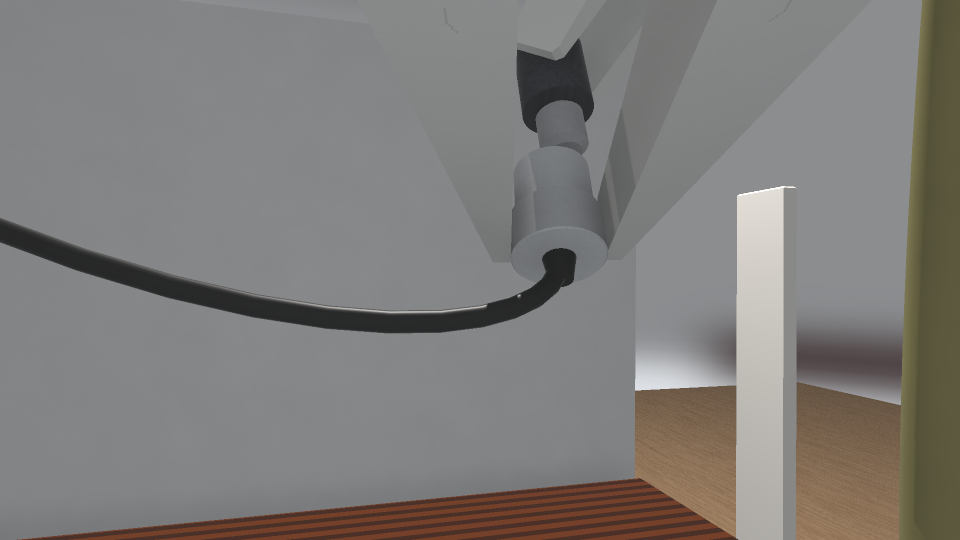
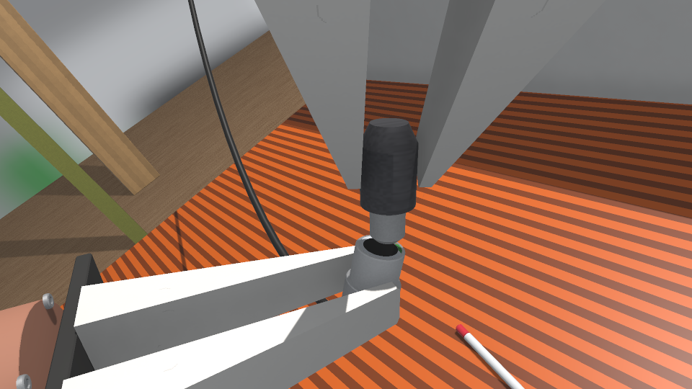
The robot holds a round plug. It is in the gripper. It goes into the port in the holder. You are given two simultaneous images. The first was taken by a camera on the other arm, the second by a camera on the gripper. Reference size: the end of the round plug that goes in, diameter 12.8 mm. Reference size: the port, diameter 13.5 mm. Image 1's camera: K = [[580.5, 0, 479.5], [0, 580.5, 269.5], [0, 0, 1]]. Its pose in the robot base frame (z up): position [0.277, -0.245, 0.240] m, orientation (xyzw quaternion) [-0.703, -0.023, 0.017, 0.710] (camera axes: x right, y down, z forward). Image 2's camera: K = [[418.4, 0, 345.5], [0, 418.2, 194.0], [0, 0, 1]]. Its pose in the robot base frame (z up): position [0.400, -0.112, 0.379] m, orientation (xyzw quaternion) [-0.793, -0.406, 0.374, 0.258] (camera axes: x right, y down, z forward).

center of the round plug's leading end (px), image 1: [565, 152]
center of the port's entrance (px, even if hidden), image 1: [550, 173]
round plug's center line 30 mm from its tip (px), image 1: [550, 68]
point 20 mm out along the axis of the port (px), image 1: [545, 121]
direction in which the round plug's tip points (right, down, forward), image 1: [0.08, 0.89, -0.45]
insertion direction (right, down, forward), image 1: [0.00, 0.81, -0.58]
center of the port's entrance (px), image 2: [380, 246]
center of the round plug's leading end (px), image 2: [387, 238]
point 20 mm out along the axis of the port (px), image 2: [390, 199]
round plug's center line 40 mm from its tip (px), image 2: [388, 130]
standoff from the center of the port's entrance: 6 mm
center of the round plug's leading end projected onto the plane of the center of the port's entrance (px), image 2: [383, 253]
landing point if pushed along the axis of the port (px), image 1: [567, 170]
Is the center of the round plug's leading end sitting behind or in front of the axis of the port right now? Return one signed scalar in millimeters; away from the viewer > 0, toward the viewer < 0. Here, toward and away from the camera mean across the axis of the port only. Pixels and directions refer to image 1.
0
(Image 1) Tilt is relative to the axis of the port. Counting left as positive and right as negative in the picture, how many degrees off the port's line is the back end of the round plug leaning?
3°
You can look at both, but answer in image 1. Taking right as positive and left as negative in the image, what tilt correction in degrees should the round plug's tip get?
-3°
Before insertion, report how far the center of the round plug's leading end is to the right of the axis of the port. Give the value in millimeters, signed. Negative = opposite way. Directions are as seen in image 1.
4
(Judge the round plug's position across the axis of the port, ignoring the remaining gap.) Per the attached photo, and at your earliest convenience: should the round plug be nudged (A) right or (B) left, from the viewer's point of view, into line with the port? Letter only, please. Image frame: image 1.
B
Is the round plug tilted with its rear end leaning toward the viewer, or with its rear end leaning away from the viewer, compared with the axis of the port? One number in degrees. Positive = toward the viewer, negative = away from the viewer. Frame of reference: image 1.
10
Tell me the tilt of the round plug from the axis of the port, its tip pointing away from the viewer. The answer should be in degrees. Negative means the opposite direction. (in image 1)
10
